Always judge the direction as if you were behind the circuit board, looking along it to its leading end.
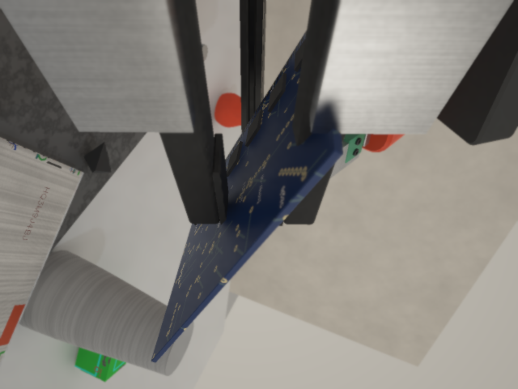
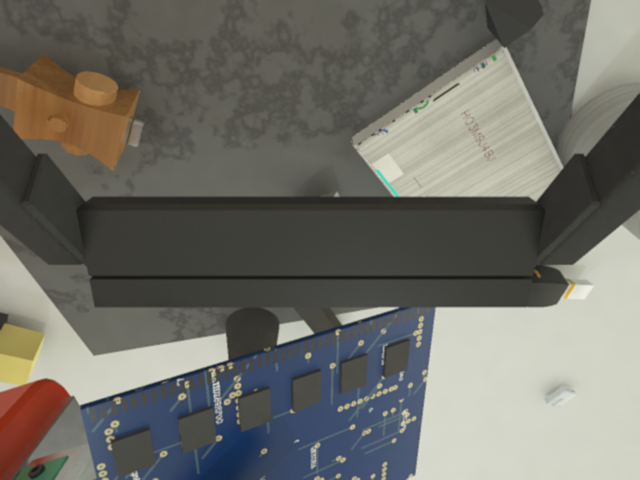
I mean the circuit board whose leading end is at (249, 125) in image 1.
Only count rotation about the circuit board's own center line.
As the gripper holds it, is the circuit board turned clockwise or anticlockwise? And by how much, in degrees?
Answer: clockwise, 28°
